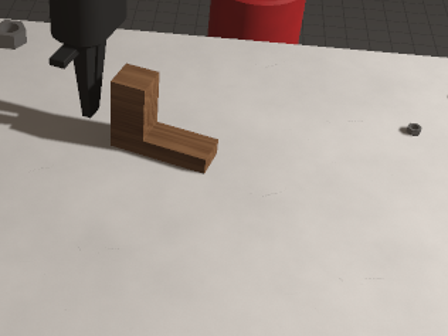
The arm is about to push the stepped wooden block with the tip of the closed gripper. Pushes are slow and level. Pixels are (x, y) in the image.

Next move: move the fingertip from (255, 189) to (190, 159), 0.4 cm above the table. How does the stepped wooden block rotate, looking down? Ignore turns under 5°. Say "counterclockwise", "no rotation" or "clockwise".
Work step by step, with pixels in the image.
In the image, it goes mostly left.
The center of mass is at (148, 120). Projected to the push's height, it's at (147, 140).
The push's line passes through the center of mass.
Pushing left, through the center of mass, slides it with almost no turn.
Answer: no rotation
